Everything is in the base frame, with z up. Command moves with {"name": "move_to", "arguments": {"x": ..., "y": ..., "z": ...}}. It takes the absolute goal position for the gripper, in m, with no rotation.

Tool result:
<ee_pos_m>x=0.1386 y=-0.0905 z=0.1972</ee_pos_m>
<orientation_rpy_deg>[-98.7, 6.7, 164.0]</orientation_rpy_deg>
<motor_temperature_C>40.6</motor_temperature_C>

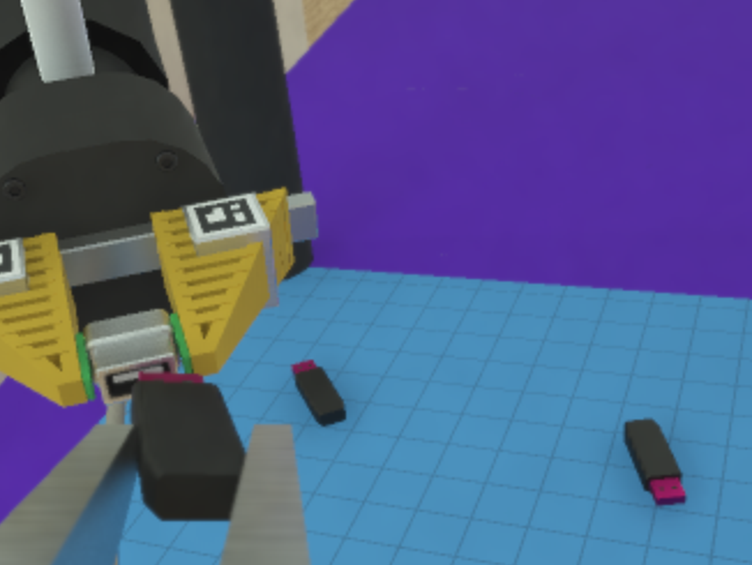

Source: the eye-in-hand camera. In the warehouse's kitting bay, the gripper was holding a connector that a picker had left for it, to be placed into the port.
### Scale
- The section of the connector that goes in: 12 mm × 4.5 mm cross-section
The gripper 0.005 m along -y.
{"name": "move_to", "arguments": {"x": 0.1386, "y": -0.0955, "z": 0.1972}}
